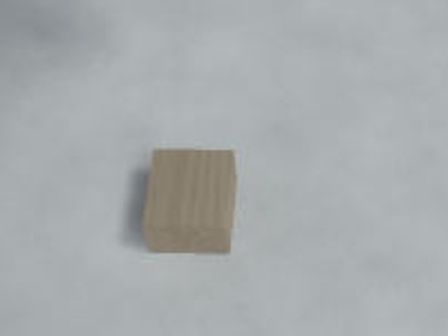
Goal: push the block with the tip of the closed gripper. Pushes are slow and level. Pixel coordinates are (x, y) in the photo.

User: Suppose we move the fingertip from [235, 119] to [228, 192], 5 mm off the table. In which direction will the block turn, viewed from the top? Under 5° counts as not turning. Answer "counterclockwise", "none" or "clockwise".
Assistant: clockwise

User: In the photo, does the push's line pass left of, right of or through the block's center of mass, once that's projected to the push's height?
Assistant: Right of it

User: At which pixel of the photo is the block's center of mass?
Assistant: [191, 201]

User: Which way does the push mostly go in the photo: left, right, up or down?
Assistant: down
